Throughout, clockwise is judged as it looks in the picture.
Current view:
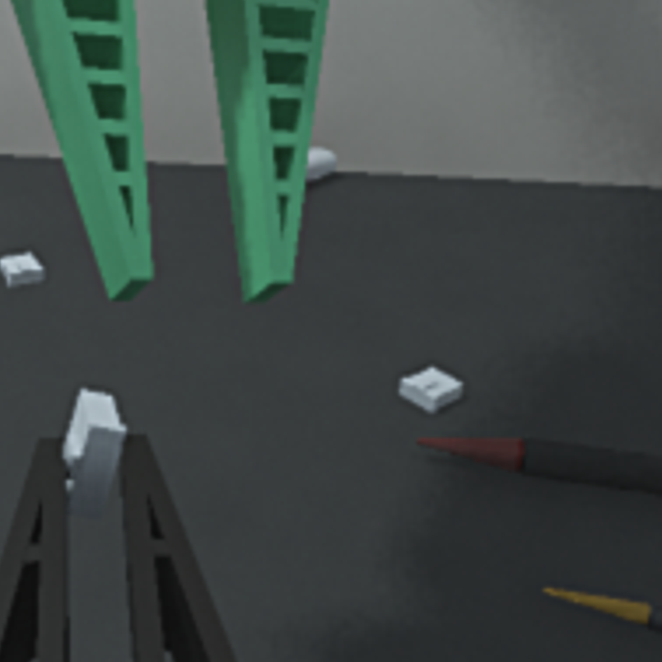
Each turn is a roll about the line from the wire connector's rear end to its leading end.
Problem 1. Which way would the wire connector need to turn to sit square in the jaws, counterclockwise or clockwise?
Counterclockwise
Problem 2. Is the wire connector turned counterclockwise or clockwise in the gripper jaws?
Clockwise
